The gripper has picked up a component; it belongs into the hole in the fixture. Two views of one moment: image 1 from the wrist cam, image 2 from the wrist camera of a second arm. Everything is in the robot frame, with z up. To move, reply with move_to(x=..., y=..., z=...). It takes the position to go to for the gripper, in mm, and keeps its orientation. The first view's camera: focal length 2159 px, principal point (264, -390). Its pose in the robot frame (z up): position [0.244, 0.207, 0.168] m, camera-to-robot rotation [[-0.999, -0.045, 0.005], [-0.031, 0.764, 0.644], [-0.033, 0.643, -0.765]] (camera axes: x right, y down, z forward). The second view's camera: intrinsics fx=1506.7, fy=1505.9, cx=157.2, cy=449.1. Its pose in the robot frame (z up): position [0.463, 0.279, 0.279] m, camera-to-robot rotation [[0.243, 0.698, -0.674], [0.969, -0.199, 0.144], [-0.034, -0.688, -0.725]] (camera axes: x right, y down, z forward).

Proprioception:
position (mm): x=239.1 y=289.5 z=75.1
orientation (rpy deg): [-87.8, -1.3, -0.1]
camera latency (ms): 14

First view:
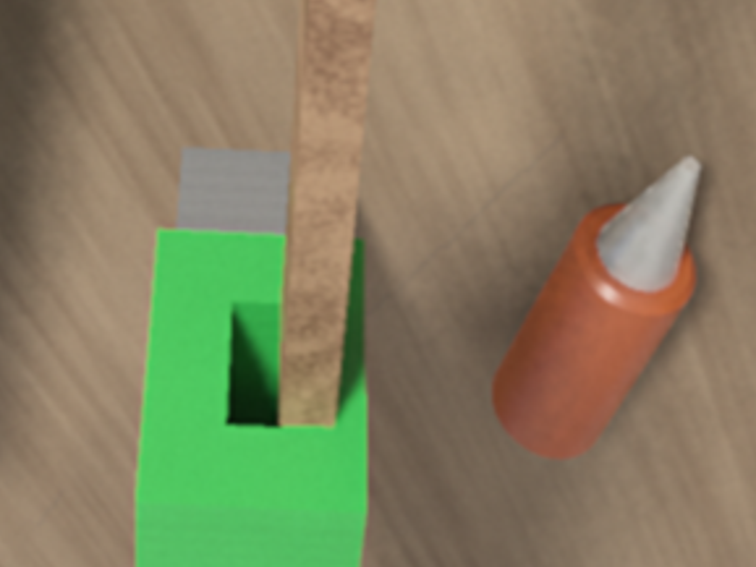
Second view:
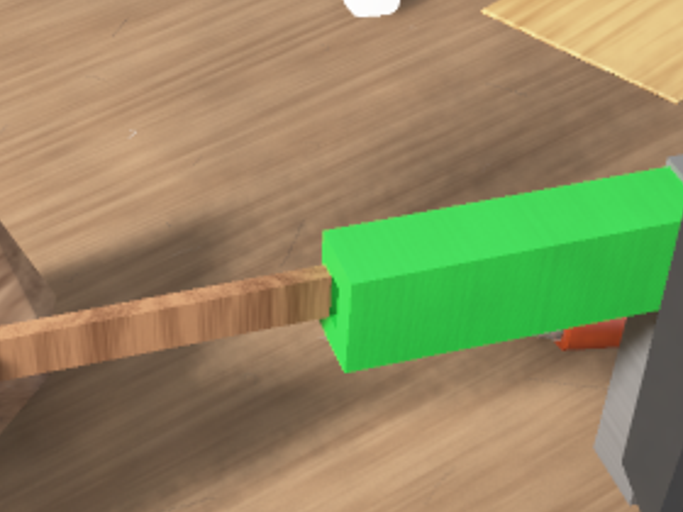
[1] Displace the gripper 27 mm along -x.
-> move_to(x=212.1, y=289.5, z=75.1)
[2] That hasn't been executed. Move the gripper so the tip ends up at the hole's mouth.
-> move_to(x=243.1, y=289.6, z=75.2)
